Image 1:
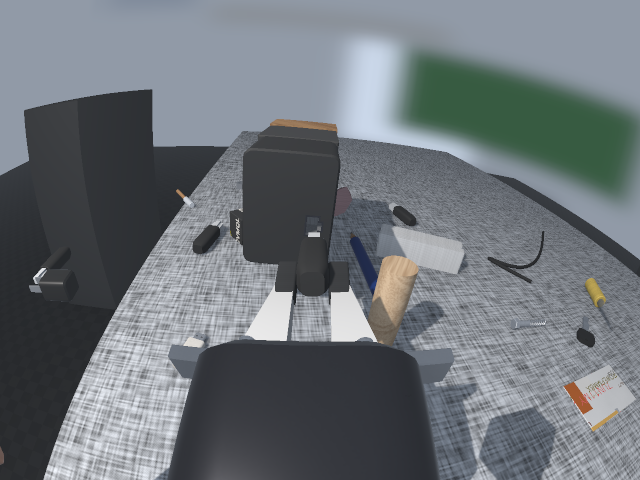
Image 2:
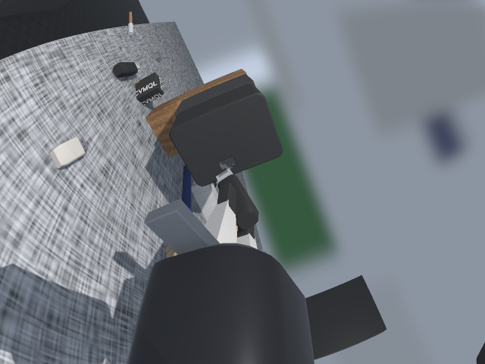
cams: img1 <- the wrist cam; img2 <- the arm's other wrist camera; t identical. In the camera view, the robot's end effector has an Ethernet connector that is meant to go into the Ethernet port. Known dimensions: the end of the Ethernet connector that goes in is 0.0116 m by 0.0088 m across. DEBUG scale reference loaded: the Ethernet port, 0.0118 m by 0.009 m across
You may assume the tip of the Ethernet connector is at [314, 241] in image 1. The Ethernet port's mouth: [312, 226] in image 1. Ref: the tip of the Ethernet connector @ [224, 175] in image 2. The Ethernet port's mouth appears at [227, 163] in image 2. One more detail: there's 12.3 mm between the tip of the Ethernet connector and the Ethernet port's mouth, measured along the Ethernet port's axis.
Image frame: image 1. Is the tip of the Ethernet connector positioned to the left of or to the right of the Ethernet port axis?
Right

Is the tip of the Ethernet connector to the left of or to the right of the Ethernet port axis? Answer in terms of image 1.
Right

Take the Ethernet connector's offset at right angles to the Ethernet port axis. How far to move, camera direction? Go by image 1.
4.0 mm toward the camera.

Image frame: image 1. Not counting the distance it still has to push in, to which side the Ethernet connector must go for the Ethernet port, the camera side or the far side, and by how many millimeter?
To the camera side, 4.0 mm.

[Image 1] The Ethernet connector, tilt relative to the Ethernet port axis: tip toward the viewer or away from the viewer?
Away

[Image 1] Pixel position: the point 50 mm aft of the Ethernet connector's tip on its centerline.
[312, 277]

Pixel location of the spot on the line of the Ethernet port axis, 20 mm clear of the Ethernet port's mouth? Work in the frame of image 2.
[229, 176]

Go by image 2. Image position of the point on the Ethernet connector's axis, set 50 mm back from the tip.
[244, 213]

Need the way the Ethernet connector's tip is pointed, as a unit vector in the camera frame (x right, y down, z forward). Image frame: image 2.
[-0.30, -0.46, 0.84]

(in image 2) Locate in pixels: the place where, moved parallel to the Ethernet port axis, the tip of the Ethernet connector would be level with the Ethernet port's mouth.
[223, 167]

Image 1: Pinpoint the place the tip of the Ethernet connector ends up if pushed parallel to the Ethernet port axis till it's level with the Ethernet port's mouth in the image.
[315, 232]

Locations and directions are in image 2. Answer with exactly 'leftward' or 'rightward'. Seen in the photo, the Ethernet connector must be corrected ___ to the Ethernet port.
rightward

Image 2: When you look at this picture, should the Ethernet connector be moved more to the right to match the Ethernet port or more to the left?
right
